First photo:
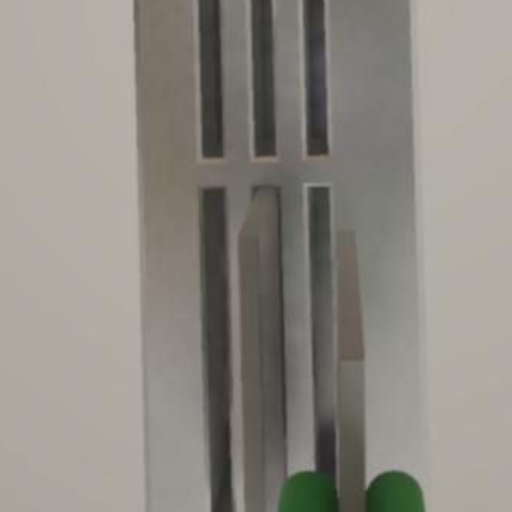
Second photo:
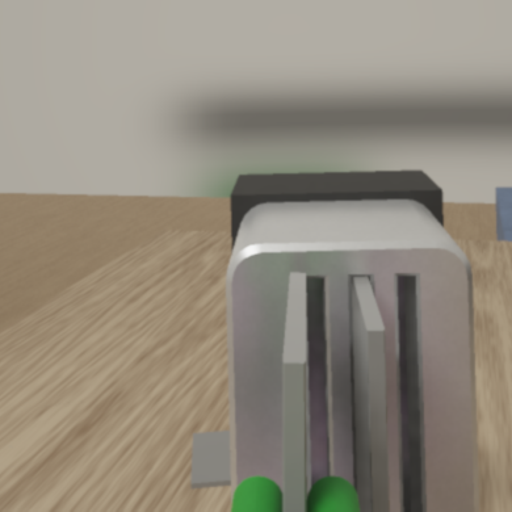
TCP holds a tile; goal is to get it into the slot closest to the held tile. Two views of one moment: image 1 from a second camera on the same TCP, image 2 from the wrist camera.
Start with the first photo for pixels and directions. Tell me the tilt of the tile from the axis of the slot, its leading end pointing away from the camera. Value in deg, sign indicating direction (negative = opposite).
-2
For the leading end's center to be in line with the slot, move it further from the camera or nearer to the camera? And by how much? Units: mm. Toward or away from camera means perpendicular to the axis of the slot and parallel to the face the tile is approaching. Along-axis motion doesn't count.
3.7 mm nearer
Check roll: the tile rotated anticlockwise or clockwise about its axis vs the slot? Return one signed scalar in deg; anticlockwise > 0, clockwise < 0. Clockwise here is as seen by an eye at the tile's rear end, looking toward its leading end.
-1
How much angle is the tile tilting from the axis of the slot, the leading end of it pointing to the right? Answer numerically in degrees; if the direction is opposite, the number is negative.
-1
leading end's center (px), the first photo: (346, 402)
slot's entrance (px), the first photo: (322, 353)
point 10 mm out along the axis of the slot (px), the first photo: (320, 382)
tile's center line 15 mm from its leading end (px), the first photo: (348, 460)
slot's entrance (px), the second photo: (319, 423)
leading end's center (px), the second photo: (298, 425)
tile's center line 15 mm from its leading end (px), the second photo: (297, 469)
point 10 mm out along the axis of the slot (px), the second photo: (321, 451)
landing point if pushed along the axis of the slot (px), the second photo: (298, 402)
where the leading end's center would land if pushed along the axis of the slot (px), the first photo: (346, 377)
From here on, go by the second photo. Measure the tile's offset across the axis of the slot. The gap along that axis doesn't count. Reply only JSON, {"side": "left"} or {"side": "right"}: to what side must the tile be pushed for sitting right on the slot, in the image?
{"side": "right"}
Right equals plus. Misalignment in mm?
-3.8 mm
